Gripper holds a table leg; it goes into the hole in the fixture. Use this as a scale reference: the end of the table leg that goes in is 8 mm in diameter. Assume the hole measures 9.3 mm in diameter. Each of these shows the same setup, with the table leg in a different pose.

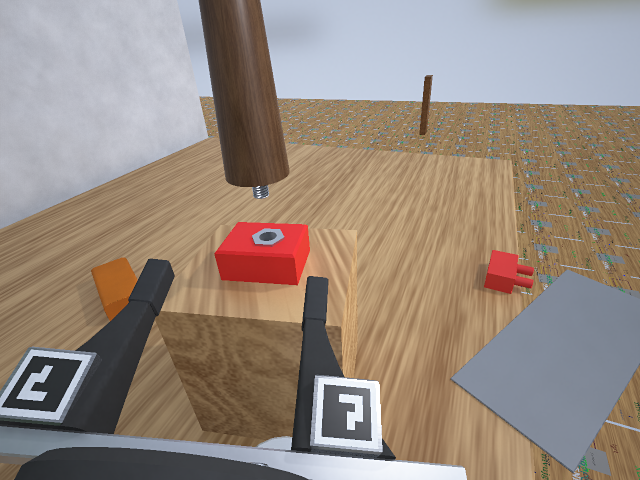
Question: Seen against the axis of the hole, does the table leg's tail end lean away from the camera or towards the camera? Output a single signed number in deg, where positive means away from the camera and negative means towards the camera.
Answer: 0

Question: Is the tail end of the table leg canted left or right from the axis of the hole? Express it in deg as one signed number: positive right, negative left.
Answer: 0

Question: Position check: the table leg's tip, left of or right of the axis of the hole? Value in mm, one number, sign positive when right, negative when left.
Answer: 0.0

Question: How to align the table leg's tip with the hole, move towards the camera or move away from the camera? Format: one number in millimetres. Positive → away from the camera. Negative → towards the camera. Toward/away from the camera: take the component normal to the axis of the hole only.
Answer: 0.0
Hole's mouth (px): (267, 236)
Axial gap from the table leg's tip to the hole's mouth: 23.4 mm

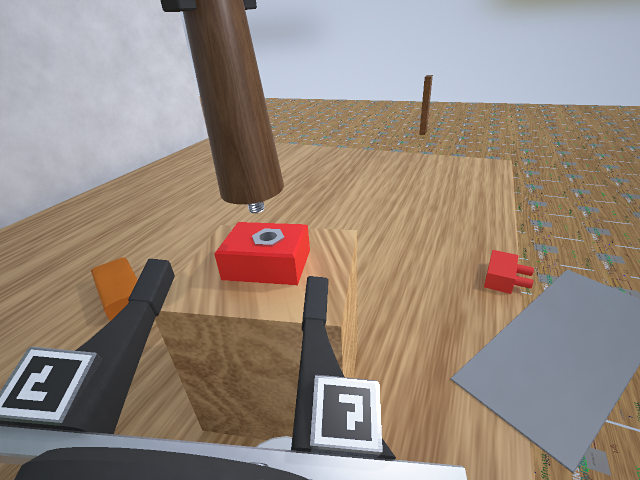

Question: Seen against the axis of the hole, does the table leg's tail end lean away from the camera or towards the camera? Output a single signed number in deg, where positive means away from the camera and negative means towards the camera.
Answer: -1

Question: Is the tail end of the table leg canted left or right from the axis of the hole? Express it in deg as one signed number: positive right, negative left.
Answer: -2

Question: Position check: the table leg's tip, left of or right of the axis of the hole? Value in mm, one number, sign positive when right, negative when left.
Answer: -3.3

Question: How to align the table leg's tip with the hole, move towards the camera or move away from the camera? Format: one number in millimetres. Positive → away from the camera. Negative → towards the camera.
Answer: 2.0
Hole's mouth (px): (267, 236)
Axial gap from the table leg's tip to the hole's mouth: 17.1 mm

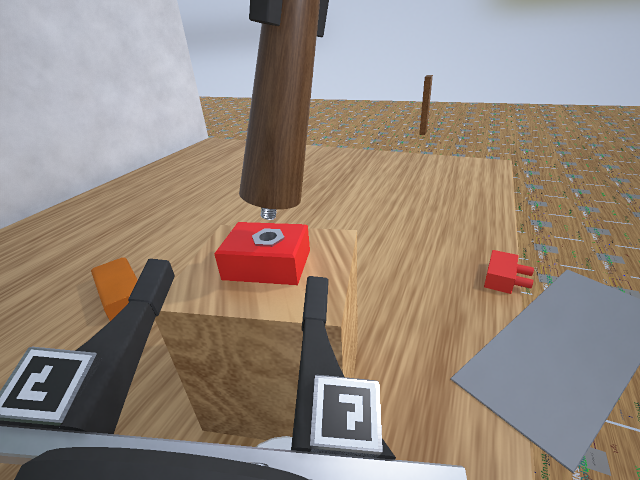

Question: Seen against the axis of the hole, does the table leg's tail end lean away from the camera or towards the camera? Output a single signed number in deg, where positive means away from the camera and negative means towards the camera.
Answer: 1

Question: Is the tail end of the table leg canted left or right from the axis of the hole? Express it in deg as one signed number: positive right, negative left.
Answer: 14

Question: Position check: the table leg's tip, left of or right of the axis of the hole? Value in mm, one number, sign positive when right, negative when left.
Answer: 1.6

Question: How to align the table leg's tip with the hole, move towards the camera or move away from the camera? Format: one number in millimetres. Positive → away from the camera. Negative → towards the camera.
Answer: 0.5
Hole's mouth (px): (267, 236)
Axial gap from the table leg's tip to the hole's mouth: 11.7 mm

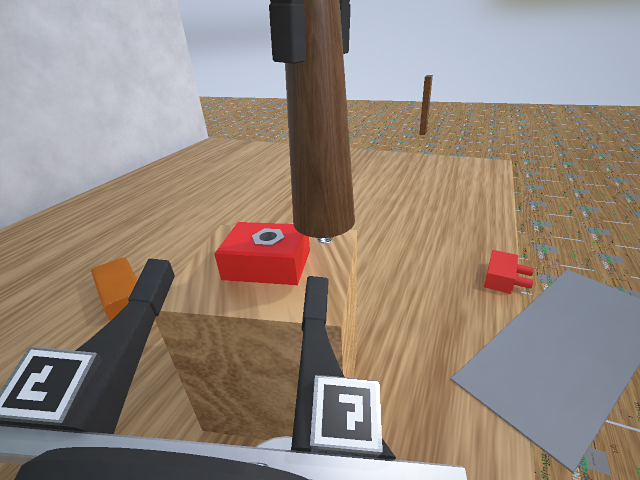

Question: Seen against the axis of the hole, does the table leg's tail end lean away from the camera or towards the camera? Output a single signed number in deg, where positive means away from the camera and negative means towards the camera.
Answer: -3

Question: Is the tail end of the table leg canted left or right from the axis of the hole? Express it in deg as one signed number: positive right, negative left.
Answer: 0

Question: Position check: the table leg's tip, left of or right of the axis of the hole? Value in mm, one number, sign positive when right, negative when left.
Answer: 29.3

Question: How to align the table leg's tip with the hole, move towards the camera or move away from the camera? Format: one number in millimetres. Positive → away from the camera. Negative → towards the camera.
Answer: 10.1
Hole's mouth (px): (267, 236)
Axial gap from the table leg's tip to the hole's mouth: 0.3 mm

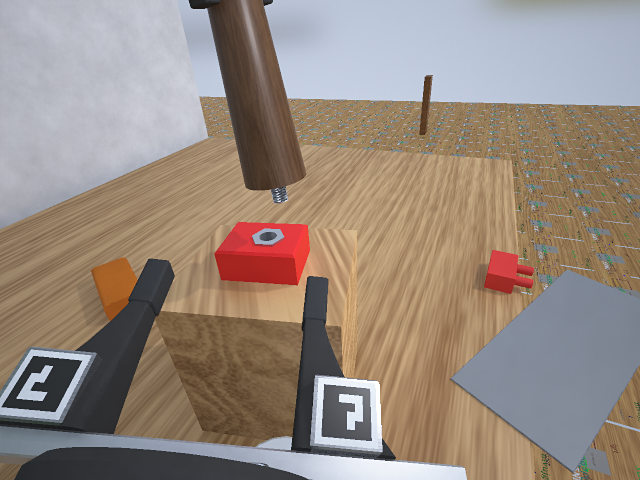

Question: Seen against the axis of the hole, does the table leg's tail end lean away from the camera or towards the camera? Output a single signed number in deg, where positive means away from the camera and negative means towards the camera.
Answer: 6

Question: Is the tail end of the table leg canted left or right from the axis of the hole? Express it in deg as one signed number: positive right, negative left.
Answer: -5

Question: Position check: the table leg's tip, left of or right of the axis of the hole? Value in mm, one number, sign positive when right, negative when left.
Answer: 9.2

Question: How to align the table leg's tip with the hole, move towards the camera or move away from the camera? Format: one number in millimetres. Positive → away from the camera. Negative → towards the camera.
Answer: 0.0
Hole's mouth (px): (267, 236)
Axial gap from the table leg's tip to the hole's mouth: 19.4 mm

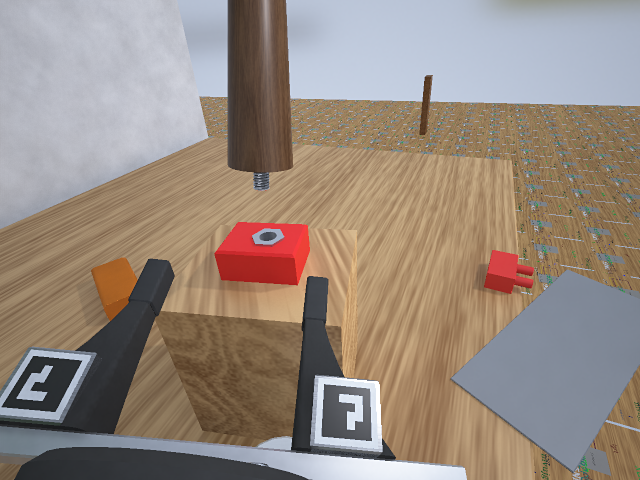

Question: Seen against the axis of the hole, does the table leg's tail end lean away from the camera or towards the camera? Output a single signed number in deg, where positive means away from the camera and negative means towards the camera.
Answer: 7

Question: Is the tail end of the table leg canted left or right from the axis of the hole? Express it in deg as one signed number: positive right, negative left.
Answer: 8

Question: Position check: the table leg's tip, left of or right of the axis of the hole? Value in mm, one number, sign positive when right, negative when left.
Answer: 0.6

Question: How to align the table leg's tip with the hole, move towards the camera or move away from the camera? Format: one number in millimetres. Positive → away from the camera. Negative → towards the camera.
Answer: 1.2
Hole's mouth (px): (267, 236)
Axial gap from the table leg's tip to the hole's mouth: 27.7 mm

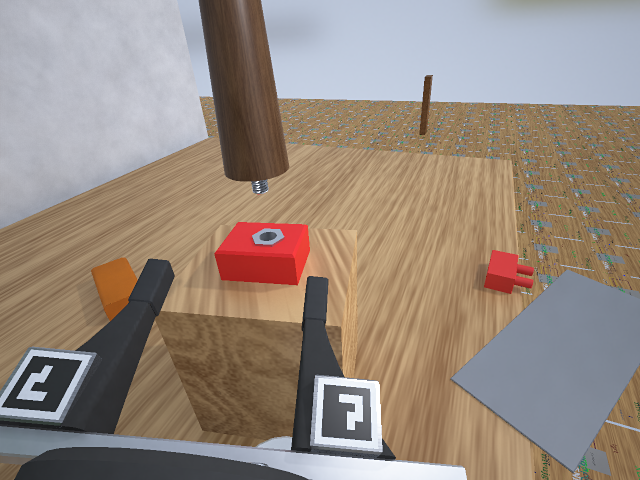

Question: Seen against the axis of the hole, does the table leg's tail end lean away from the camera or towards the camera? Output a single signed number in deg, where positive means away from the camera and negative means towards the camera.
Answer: 0

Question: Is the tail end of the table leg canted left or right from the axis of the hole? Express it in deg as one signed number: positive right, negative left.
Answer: 0

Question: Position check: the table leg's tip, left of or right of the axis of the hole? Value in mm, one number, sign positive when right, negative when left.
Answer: 0.1

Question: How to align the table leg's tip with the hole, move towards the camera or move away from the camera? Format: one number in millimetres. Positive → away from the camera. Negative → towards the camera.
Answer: -0.1
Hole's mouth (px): (267, 236)
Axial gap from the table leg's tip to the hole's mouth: 25.9 mm
